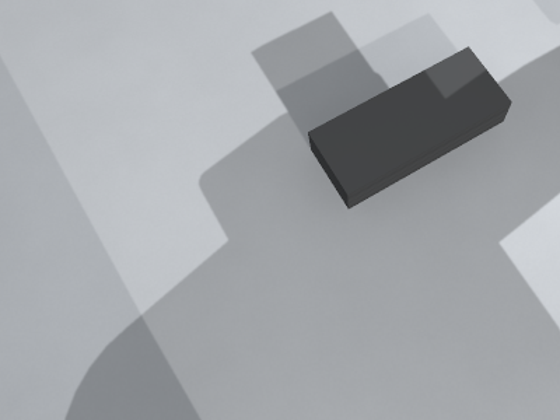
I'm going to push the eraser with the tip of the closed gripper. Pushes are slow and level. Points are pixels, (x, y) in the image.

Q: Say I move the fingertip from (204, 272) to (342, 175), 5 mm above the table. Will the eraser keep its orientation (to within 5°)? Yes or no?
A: Yes
